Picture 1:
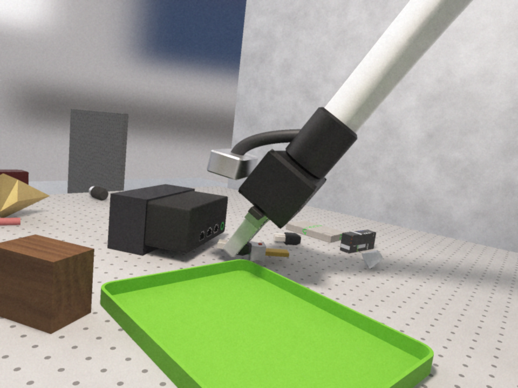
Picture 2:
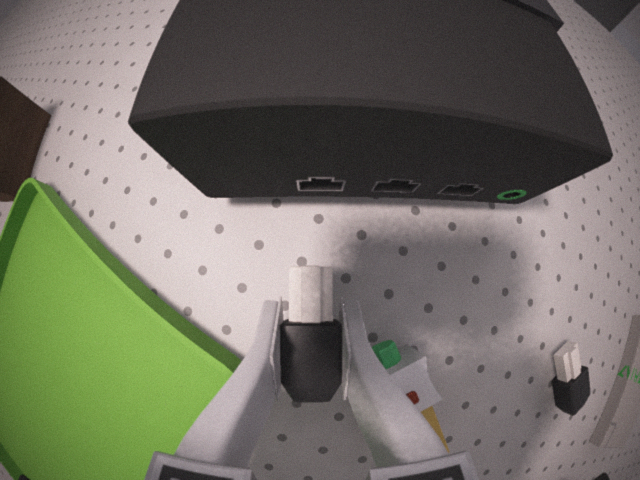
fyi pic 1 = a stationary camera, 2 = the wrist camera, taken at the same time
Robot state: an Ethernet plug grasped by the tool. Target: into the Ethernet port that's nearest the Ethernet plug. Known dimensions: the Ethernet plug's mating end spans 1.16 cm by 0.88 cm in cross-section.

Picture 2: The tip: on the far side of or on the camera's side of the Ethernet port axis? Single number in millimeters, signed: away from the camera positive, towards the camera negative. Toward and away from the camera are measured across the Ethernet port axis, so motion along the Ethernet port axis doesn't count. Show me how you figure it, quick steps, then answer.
Picture 2: tip at (310, 267), Ethernet port at (320, 185)
Picture 1: tip at (219, 244), Ethernet port at (201, 236)
Let g be the gap along the axis, d the offset away from picture 2's camera, and s the offset to the right in picture 2
s ≈ -2.8 mm
In picture 2 it looks 22.7 mm out along the axis: 0.94 g + 0.35 d + 0.01 s = 22.7
In picture 1 it looks 4.5 mm across the axis (down is positive): 0.95 d - 0.3 s = 4.5
Solving: g = 22.7 mm, d = 3.9 mm
So: 3.9
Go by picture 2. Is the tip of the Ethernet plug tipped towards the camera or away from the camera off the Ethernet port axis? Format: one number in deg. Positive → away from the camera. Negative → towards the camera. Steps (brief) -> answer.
Tip at (310, 267)
30 mm back along its center line: (311, 372)
If it were straight, that would be at (311, 371)
The difference has a component of 1.1 px towards the camera
At about 1.04 px/mm, that's 1.1 / 1.04 = 1.1 mm
Its tail end leans asin(1.1 / 30) = 2° that way, so its tip points away from the camera
So: 2
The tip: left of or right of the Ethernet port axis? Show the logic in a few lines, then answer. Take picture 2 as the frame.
Tip at (310, 267), Ethernet port at (320, 185)
Gap along the axis ≈ 22.8 mm
Pushed straight in, it lands at (311, 190)
Its miss has a component of 9.8 px left
Scale that way ≈ 3.46 px/mm
Offset = 9.8 / 3.46 = 2.8 mm
So: Left
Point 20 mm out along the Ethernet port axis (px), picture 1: (217, 239)
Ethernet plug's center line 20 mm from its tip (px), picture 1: (235, 246)
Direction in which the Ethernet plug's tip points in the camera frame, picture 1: [-0.96, -0.11, 0.26]
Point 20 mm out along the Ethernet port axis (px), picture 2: (321, 256)
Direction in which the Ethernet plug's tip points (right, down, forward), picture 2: [-0.01, -0.98, 0.19]
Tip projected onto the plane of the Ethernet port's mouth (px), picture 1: (200, 240)
